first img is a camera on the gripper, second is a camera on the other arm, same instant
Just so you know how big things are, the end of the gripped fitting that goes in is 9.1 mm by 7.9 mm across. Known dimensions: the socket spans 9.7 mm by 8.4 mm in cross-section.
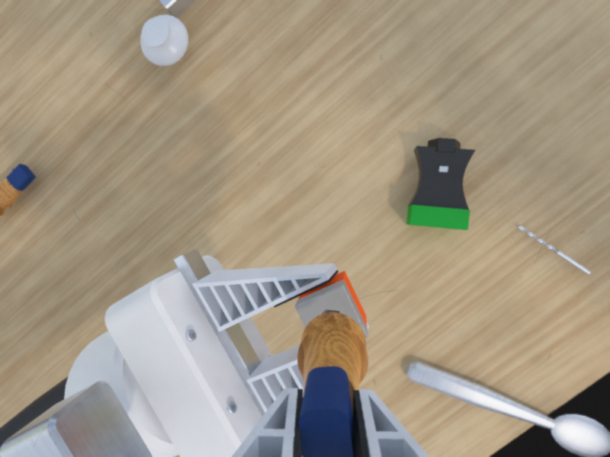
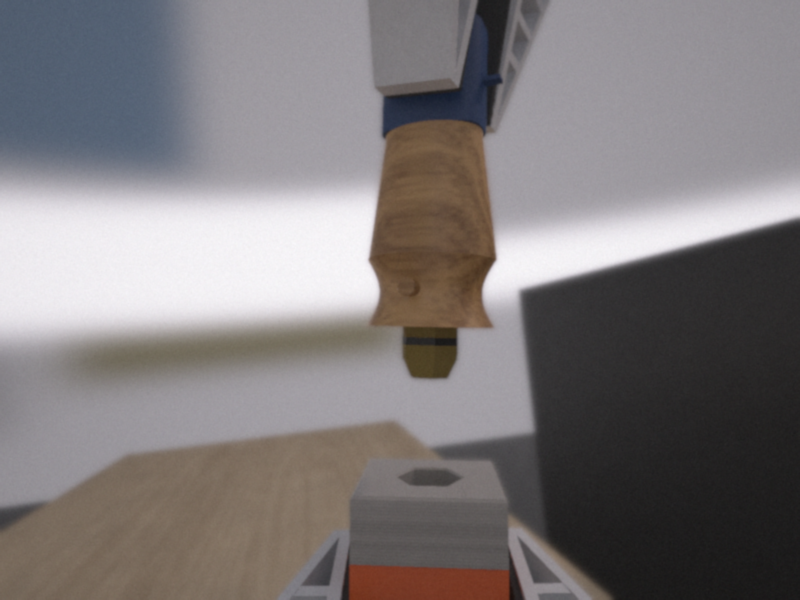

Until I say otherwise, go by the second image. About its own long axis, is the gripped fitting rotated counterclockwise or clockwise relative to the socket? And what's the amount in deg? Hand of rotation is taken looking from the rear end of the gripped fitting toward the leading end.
Clockwise, 19°

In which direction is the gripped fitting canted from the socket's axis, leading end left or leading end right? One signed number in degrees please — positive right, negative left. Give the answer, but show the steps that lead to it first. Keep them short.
Leading end at (428, 377)
30 mm back along its center line: (432, 184)
If it were straight, that would be at (428, 183)
The difference has a component of 4.2 px right
At about 6.44 px/mm, that's 4.2 / 6.44 = 0.7 mm
Its rear end leans asin(0.7 / 30) = 1° that way, so its leading end points left
So: -1

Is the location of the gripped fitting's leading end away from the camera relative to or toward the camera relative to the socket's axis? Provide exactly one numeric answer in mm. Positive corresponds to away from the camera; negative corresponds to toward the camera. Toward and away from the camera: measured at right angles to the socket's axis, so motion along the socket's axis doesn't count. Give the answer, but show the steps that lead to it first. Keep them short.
The second image: leading end at (428, 377), socket at (429, 476)
The first image: leading end at (334, 334), socket at (330, 321)
Let g be the gap along the axis, d the offset away from the second image's camera, and s the offset to the right in the second image
s ≈ 0.0 mm
In the second image it looks 14.2 mm out along the axis: 0.96 g + 0.29 d = 14.2
In the first image it looks 1.7 mm across the axis (right is positive): 0.81 d + 0.59 s = 1.7
Solving: g = 14.2 mm, d = 2.1 mm
So: 2.1

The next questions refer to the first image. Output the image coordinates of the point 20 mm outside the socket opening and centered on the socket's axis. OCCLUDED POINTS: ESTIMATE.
(326, 344)

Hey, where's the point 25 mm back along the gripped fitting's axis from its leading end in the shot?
(331, 372)

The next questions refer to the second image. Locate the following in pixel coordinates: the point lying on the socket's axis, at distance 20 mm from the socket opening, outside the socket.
(428, 340)

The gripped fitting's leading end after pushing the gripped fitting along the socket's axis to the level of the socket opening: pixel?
(429, 472)

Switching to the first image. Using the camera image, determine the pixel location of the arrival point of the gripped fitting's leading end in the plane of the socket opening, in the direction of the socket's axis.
(336, 319)
